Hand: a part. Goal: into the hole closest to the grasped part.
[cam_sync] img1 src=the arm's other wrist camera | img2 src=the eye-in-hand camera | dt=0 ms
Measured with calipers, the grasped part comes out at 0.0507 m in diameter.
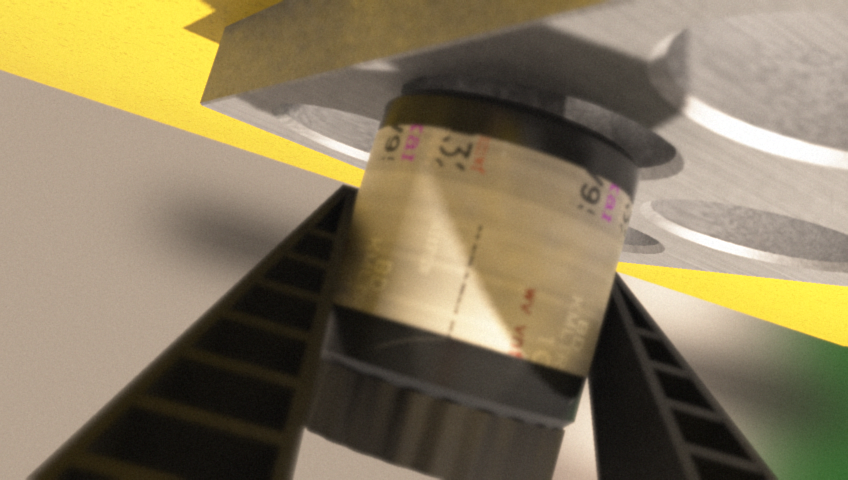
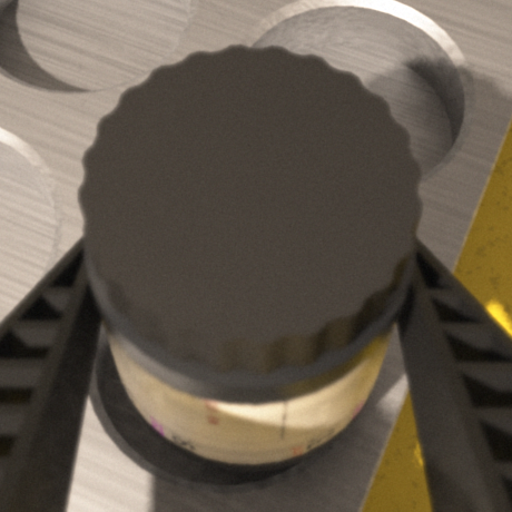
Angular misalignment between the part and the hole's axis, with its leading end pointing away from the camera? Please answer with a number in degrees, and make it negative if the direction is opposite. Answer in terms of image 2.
0
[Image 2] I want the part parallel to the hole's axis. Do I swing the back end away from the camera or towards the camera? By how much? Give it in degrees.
0 degrees
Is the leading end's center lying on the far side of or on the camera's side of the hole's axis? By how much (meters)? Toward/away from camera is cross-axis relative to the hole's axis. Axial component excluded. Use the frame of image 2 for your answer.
0.0004 m to the far side
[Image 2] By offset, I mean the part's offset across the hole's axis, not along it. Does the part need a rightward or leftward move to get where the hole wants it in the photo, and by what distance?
Leftward, 4.5 mm
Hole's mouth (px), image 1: (539, 132)
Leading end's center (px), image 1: (513, 136)
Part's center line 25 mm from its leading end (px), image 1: (477, 260)
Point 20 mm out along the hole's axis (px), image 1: (511, 231)
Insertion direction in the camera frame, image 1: [0.28, -0.95, 0.11]
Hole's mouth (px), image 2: (224, 351)
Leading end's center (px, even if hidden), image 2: (247, 345)
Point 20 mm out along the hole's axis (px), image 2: (222, 311)
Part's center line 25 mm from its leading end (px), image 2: (248, 292)
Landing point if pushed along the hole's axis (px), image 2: (247, 349)
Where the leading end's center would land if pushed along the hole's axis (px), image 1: (516, 126)
